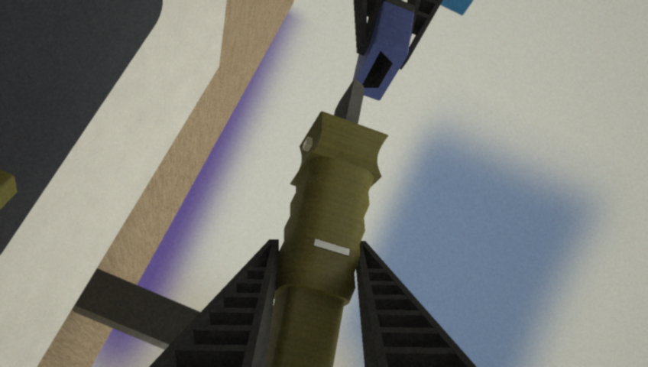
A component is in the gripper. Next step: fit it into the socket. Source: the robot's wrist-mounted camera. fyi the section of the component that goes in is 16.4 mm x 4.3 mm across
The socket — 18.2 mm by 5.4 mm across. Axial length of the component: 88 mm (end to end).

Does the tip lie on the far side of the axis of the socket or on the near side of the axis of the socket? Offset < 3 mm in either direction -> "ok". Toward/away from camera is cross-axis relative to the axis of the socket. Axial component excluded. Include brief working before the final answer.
Tip at (351, 92), socket at (377, 73)
Gap along the axis ≈ 12.2 mm
Pushed straight in, it lands at (358, 63)
Its miss has a component of 5.2 px to the near side
Scale that way ≈ 2.29 px/mm
Offset = 5.2 / 2.29 = 2.3 mm
Answer: ok
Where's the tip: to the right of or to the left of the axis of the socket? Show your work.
Tip at (351, 92), socket at (377, 73)
Gap along the axis ≈ 12.2 mm
Pushed straight in, it lands at (358, 63)
Its miss has a component of 20.8 px left
Scale that way ≈ 3.14 px/mm
Offset = 20.8 / 3.14 = 6.6 mm
Answer: left
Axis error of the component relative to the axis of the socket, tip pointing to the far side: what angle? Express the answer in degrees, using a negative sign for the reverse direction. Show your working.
If it were straight, the component would be seen about 48° from end-on
It's seen about 53° from end-on
Its tail end leans 53 - 48 = 5° to the far side, so its tip points to the near side
Answer: -5
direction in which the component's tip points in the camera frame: [0.19, -0.87, 0.45]
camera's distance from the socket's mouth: 16.7 cm
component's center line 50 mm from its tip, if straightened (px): (319, 237)
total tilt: 5°
